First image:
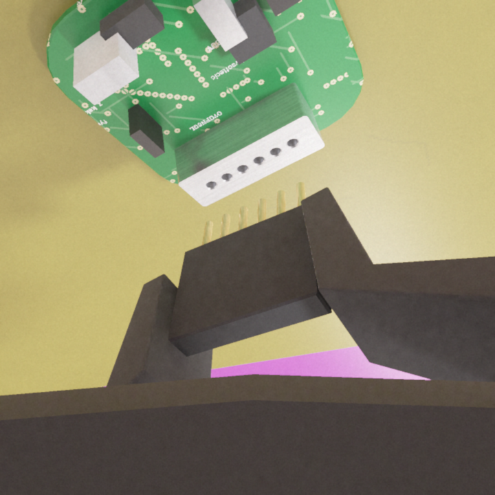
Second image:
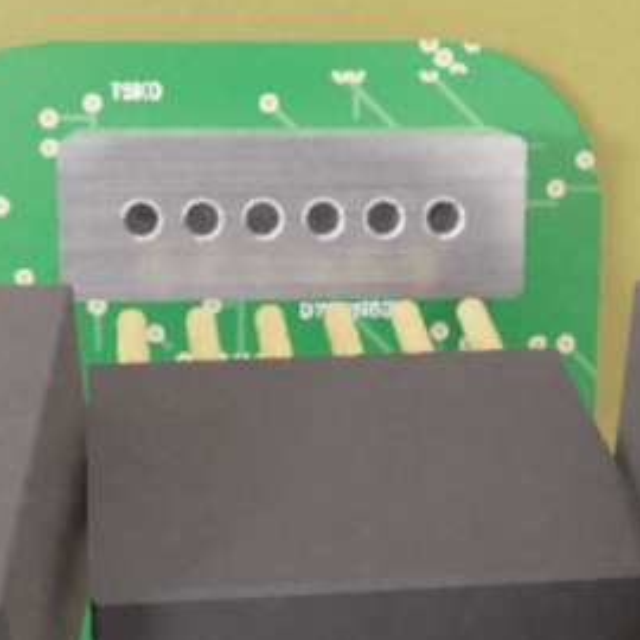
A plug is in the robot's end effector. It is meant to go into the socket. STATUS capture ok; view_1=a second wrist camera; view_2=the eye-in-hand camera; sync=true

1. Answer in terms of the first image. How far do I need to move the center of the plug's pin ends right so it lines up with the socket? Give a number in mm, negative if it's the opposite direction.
1.3
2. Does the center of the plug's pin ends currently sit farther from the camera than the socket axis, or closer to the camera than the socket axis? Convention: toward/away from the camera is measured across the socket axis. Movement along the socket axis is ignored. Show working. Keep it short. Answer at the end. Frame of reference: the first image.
Leading end at [253, 205], socket at [250, 165]
Gap along the axis ≈ 11.8 mm
Pushed straight in, it lands at [241, 154]
Its miss has a component of 12.9 px closer to the camera
Scale that way ≈ 3.73 px/mm
Offset = 12.9 / 3.73 = 3.5 mm
Final answer: closer
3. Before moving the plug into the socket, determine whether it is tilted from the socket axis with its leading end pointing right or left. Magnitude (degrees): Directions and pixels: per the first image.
right, 10°
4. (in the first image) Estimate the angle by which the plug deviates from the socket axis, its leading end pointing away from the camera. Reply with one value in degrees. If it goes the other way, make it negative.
16
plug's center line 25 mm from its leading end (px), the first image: [246, 324]
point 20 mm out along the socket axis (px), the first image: [272, 254]
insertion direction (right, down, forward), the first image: [-0.17, -0.83, 0.53]
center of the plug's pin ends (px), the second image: [303, 316]
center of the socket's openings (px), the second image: [293, 218]
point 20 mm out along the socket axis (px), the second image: [310, 267]
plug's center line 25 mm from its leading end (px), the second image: [380, 621]
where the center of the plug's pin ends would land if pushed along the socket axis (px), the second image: [293, 281]
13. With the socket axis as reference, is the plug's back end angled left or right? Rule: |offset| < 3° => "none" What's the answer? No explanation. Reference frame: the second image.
right
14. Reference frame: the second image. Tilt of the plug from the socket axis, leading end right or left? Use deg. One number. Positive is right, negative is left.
-4
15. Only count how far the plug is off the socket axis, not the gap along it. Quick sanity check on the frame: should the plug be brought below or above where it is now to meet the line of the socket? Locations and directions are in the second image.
Above
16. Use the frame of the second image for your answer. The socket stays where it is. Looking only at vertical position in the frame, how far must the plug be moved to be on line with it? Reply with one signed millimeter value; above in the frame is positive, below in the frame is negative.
+3.7 mm
